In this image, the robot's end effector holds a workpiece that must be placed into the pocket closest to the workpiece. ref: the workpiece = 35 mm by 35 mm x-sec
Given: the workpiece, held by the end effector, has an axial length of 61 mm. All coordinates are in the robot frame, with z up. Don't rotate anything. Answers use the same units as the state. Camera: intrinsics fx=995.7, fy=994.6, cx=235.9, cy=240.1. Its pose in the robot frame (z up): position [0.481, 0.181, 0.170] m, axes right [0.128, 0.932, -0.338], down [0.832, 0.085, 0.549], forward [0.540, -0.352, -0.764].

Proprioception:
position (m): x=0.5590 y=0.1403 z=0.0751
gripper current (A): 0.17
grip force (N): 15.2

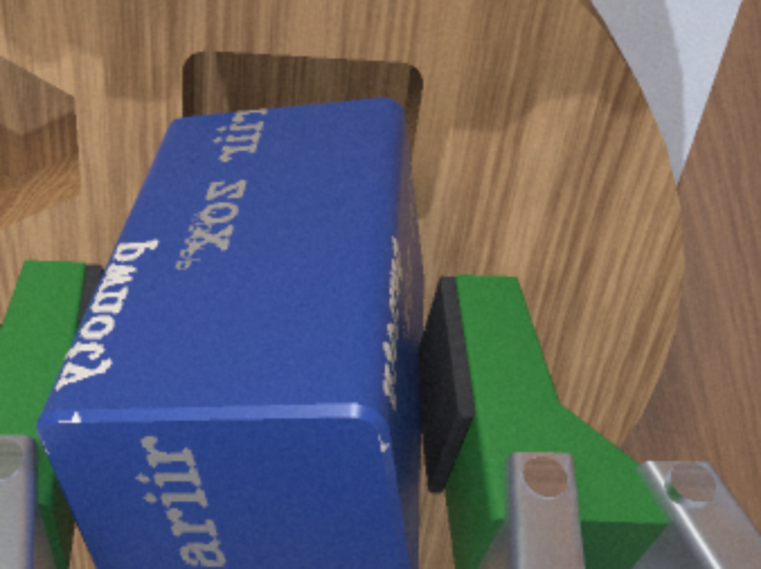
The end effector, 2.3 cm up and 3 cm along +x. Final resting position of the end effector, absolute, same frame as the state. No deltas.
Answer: x=0.5890 y=0.1403 z=0.0981

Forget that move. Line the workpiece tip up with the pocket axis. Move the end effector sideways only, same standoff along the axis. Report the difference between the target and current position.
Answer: x=-0.0028 y=-0.0004 z=0.0002
